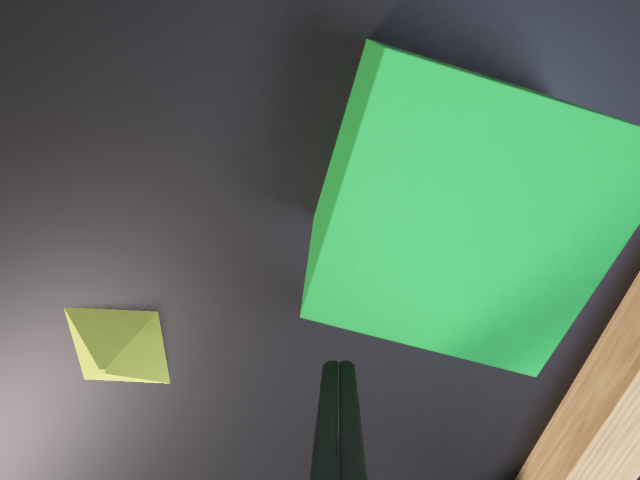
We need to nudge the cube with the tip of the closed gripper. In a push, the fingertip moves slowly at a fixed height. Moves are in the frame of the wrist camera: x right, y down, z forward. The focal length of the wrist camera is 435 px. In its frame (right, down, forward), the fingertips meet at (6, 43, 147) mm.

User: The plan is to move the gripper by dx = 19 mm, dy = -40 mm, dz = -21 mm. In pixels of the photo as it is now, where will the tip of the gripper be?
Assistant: (408, 247)

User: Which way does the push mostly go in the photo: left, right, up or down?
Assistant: up

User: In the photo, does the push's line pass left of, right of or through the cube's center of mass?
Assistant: Through it

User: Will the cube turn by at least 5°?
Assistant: No

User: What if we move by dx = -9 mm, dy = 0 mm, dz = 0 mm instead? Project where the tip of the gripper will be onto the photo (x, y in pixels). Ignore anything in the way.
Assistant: (311, 365)

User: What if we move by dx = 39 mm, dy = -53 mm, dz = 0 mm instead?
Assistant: (453, 210)

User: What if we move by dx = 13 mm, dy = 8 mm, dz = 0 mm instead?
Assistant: (378, 388)

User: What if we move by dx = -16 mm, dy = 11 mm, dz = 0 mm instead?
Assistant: (290, 397)

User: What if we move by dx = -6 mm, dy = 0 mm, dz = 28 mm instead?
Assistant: (320, 345)
